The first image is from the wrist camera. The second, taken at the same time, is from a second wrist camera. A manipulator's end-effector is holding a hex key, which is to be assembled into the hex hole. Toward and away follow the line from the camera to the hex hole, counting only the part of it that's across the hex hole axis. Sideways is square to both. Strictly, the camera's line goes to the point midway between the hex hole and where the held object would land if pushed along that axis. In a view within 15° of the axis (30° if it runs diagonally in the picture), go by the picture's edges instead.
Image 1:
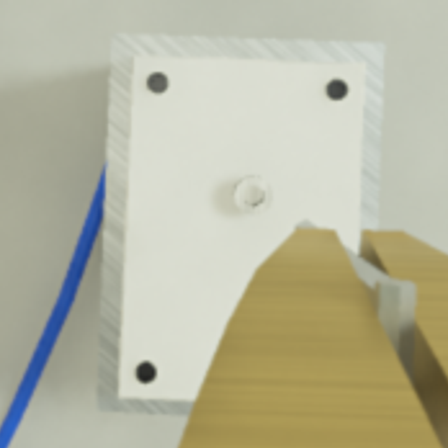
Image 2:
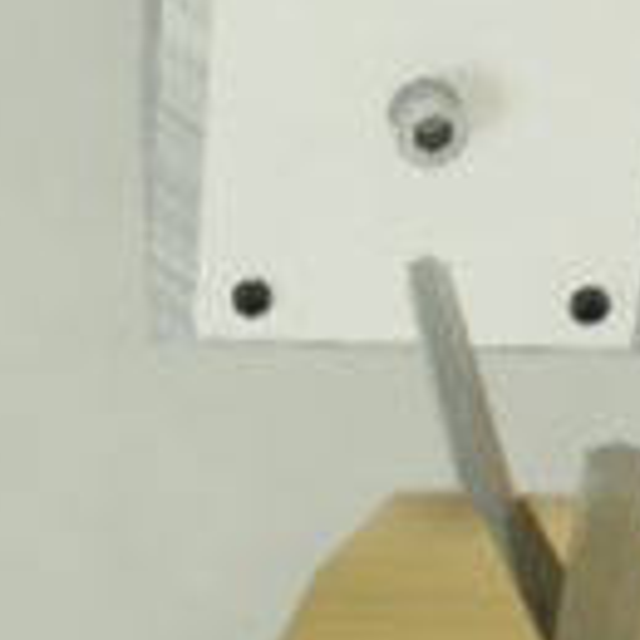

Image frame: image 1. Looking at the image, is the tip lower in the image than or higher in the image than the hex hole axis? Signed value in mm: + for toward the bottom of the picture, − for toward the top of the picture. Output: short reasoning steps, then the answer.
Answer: Tip at (305, 231), hex hole at (253, 195)
Gap along the axis ≈ 35.0 mm
Pushed straight in, it lands at (285, 213)
Its miss has a component of 17.9 px toward the bottom of the picture
Scale that way ≈ 5.17 px/mm
Offset = 17.9 / 5.17 = 3.5 mm
Answer: 3.5

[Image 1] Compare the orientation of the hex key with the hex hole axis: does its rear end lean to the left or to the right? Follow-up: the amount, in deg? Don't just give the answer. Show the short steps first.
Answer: Tip at (305, 231)
50 mm back along its center line: (374, 286)
If it were straight, that would be at (358, 276)
The difference has a component of 15.9 px to the right
At about 9.71 px/mm, that's 15.9 / 9.71 = 1.6 mm
Its rear end leans asin(1.6 / 50) = 2° that way, so its tip points to the left
Answer: 2° right

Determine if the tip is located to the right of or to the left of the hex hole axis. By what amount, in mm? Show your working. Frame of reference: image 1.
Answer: Tip at (305, 231), hex hole at (253, 195)
Gap along the axis ≈ 35.0 mm
Pushed straight in, it lands at (285, 213)
Its miss has a component of 32.1 px to the right
Scale that way ≈ 5.19 px/mm
Offset = 32.1 / 5.19 = 6.2 mm
Answer: 6.2 mm right

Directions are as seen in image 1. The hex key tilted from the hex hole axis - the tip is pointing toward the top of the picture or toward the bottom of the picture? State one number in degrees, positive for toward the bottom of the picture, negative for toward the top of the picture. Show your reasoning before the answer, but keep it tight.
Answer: Tip at (305, 231)
50 mm back along its center line: (374, 286)
If it were straight, that would be at (358, 276)
The difference has a component of 9.2 px toward the bottom of the picture
At about 9.63 px/mm, that's 9.2 / 9.63 = 1.0 mm
Its rear end leans asin(1.0 / 50) = 1° that way, so its tip points toward the top of the picture
Answer: -1

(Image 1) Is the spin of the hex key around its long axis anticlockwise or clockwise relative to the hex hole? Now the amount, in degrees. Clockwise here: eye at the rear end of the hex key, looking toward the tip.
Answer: Unclear from this view: probably between 25° clockwise and 6° anticlockwise. I'd look again from closer, or from another side.
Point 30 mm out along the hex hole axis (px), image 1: (263, 206)
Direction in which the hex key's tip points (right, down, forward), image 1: [0.02, 0.00, 1.00]
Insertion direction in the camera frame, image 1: [0.05, 0.01, 1.00]
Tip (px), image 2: (426, 274)
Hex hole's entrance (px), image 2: (433, 134)
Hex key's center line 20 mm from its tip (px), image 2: (461, 404)
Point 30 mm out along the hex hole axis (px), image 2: (489, 281)
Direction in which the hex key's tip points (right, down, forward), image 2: [0.03, -0.47, 0.88]
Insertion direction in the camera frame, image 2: [0.00, -0.48, 0.88]
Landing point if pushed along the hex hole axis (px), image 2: (371, 102)

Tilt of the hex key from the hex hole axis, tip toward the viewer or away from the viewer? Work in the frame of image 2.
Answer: Away

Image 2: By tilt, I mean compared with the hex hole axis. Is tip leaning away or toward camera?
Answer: away

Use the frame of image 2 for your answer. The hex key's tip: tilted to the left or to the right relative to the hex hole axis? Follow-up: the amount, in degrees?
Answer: 1° right
